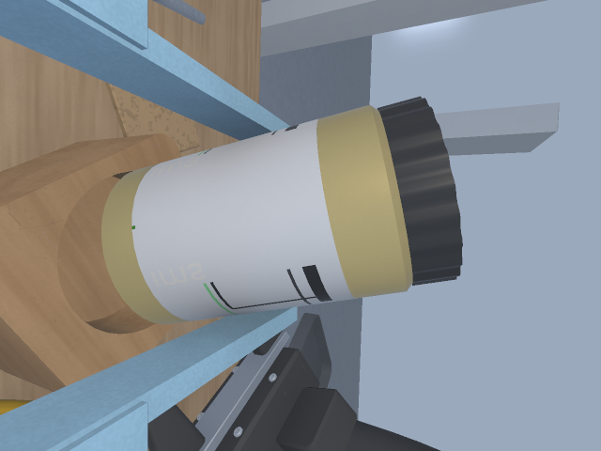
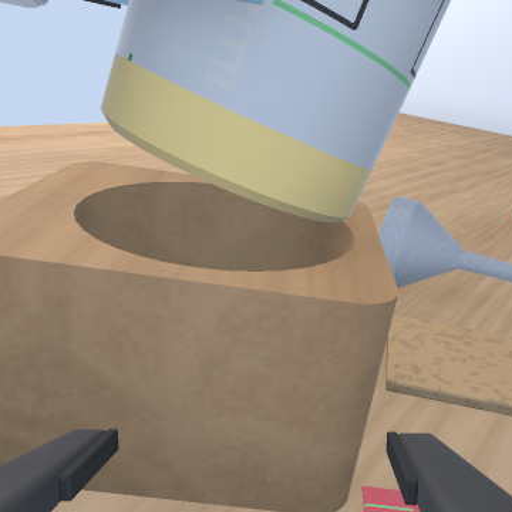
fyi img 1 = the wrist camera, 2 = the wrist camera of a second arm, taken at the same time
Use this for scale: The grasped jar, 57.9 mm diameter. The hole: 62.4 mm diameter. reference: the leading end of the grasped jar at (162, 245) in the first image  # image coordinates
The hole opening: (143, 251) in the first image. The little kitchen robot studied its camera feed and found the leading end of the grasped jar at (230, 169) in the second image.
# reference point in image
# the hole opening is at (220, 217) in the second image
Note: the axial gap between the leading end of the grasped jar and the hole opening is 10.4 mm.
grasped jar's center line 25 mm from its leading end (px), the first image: (221, 233)
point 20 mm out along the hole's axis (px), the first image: (182, 255)
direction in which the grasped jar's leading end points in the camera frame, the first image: [-0.95, 0.19, 0.24]
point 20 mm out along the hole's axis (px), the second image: (227, 126)
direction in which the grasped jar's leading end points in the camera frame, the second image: [-0.40, 0.85, 0.35]
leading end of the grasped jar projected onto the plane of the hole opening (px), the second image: (227, 215)
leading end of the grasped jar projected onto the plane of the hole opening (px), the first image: (142, 243)
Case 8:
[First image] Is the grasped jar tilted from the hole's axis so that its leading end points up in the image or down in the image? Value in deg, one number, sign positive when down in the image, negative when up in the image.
+15
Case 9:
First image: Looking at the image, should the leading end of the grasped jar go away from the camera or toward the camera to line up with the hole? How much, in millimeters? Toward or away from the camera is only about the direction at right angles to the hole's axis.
away, 1 mm
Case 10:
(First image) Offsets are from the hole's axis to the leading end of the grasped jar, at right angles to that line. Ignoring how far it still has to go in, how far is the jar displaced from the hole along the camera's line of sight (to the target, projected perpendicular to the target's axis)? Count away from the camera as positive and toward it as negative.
-1 mm
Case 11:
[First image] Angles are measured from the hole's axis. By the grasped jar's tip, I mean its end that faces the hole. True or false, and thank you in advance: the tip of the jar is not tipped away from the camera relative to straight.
True
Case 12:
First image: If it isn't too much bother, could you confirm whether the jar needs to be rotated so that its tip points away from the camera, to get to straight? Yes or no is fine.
Yes
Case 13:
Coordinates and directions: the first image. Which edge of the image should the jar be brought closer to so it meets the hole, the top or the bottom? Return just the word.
bottom
